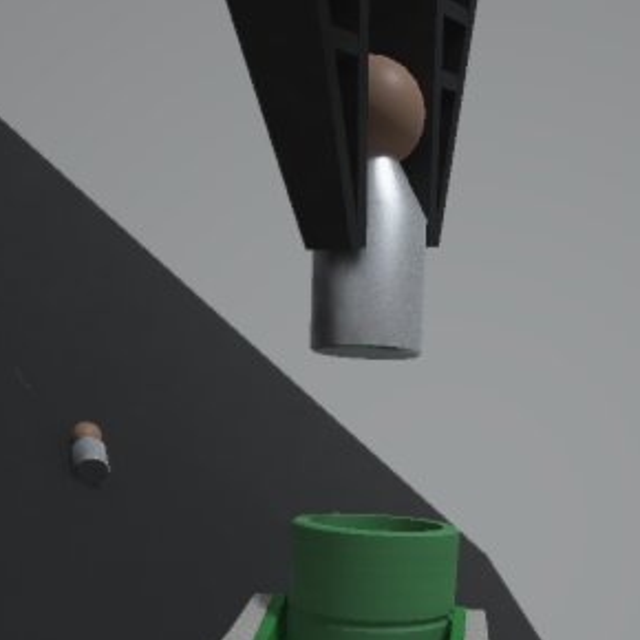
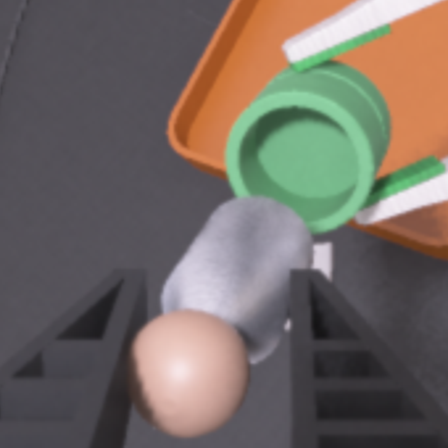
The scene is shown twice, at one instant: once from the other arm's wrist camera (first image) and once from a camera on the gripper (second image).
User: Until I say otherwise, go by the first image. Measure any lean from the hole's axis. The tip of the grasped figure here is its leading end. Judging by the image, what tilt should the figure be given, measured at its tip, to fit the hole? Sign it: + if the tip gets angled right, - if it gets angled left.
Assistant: -2°
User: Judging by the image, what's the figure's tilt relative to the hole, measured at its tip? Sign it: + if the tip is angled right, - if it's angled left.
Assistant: 2°
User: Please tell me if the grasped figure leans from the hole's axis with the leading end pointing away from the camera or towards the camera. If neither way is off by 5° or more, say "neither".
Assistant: neither
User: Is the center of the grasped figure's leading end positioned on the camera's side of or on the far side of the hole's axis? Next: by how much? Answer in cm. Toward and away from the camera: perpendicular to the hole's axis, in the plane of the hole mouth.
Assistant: Far side, 0.2 cm
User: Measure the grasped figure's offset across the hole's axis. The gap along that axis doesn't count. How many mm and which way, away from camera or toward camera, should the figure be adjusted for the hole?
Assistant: 2 mm toward the camera.
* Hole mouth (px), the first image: [376, 522]
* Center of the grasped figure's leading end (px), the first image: [366, 354]
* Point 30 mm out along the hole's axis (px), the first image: [388, 332]
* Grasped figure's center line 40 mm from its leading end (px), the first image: [374, 92]
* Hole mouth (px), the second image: [298, 165]
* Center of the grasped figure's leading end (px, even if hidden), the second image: [259, 246]
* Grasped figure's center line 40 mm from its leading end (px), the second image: [180, 385]
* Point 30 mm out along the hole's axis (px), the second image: [255, 232]
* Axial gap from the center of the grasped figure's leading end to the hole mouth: 2.7 cm
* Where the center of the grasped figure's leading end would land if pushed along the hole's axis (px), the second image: [296, 185]
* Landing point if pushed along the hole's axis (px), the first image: [356, 520]
